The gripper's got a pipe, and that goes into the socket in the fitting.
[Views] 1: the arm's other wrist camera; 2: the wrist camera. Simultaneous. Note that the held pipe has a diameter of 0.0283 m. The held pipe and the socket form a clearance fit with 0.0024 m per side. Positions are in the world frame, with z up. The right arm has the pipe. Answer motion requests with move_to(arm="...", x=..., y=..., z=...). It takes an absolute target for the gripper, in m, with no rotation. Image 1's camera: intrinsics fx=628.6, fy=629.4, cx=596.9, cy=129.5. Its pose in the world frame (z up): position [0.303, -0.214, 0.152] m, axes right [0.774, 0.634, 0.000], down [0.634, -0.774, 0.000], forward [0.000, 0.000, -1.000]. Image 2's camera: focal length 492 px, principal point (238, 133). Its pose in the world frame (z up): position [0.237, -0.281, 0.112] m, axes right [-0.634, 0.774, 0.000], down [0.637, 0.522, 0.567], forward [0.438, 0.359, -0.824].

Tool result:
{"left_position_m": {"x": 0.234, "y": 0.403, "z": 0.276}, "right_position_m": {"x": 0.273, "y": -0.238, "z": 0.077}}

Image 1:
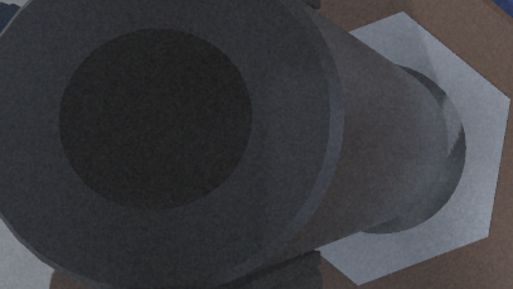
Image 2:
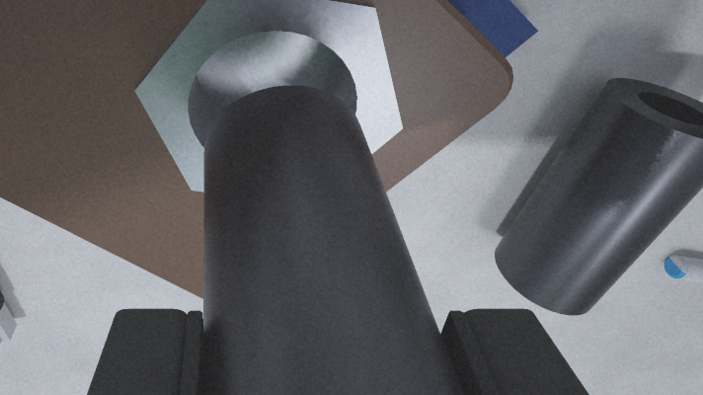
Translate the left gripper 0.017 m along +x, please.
move_to(arm="left", x=0.251, y=0.403, z=0.276)
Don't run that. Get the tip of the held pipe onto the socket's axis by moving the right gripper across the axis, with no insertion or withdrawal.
move_to(arm="right", x=0.273, y=-0.240, z=0.077)
